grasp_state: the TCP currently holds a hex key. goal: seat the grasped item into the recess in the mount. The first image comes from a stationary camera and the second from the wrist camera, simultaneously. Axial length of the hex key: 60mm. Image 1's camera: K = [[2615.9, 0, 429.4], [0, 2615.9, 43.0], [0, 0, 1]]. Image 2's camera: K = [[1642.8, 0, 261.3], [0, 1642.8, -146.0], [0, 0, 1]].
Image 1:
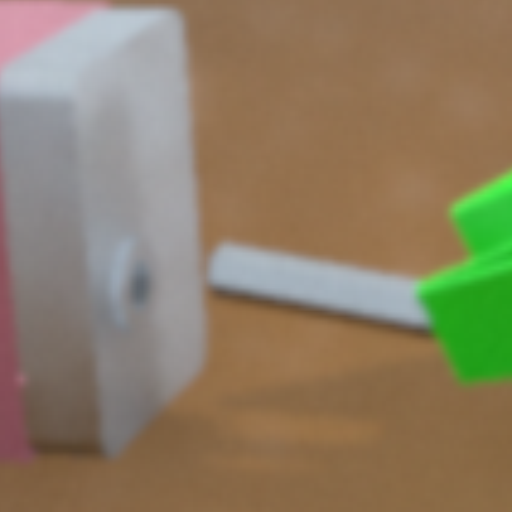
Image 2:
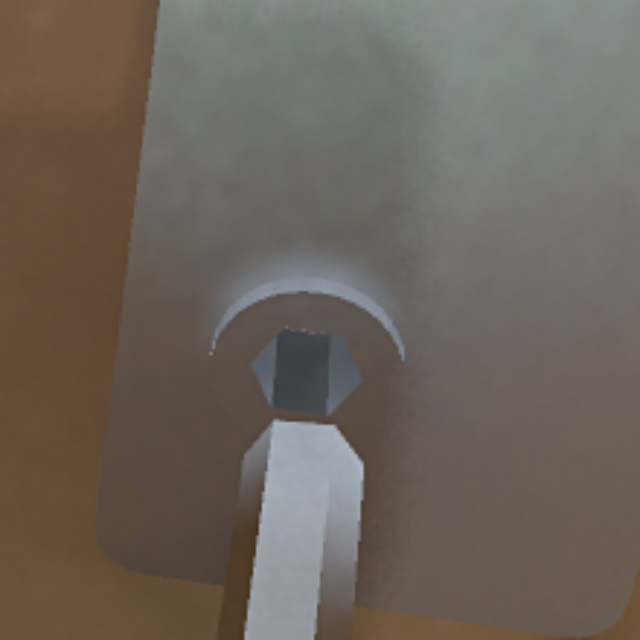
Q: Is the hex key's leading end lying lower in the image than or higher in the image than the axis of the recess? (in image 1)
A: higher

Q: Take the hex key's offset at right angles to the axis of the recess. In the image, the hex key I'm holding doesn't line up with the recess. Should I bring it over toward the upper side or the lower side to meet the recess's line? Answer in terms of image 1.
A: lower

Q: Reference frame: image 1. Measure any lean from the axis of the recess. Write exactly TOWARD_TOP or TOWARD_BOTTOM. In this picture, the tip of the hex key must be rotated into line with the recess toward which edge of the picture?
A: TOWARD_BOTTOM

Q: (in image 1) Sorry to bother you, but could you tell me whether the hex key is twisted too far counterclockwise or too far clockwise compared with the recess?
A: Counterclockwise

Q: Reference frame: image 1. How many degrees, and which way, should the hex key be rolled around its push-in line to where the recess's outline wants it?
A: 7.6° clockwise.

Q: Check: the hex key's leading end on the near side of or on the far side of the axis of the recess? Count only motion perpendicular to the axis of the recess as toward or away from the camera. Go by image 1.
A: near side

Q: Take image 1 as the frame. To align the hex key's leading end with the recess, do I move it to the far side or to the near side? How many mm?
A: far side, 1.3 mm
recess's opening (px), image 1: (140, 285)
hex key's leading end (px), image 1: (215, 269)
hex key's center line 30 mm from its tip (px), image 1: (395, 304)
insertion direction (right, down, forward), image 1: [-0.96, -0.02, 0.28]
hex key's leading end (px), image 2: (304, 454)
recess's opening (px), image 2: (306, 372)
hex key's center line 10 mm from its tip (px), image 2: (291, 574)
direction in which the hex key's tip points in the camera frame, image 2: [0.11, -0.47, 0.87]
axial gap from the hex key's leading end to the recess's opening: 13.1 mm
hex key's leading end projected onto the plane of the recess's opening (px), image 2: (310, 337)
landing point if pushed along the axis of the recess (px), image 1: (138, 265)

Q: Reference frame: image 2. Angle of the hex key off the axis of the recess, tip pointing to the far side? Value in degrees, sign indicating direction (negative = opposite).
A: -7.3

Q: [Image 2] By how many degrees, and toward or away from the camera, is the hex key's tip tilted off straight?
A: 7.3 degrees, toward the camera.
